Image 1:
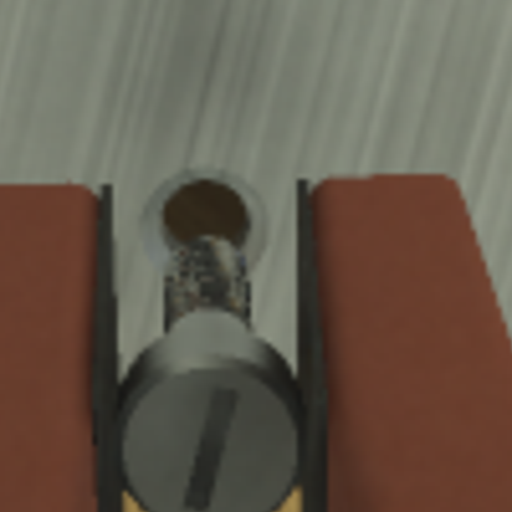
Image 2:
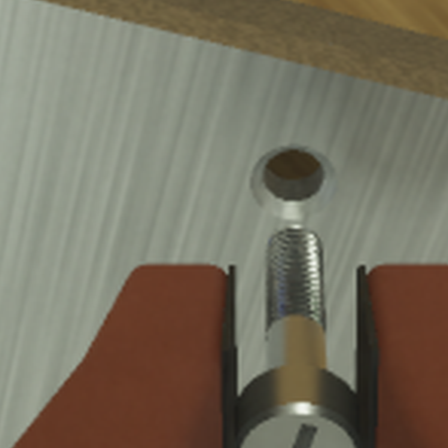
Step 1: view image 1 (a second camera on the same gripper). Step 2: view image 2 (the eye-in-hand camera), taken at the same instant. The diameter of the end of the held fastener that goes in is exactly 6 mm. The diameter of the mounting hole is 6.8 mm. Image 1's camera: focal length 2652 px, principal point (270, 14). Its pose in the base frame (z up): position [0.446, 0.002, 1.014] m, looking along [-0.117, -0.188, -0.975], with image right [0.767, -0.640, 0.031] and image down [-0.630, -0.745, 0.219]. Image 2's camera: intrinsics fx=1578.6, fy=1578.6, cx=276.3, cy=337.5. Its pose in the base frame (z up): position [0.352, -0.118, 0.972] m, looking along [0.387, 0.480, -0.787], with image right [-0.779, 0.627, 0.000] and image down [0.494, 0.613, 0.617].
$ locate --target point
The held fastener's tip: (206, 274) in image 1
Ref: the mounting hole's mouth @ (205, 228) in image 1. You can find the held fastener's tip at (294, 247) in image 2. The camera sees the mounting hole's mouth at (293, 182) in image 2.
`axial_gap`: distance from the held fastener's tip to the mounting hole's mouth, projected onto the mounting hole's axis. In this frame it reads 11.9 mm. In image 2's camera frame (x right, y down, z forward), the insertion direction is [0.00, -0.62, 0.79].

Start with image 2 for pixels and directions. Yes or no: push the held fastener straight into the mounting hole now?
Yes. It's lined up and straight, so guide it straight in.
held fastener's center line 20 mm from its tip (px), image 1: (208, 375)
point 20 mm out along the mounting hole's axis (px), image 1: (207, 317)
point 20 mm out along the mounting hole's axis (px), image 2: (295, 290)
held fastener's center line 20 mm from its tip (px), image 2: (296, 368)
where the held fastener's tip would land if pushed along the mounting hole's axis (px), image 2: (293, 185)
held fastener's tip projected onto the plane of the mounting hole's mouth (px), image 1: (205, 224)
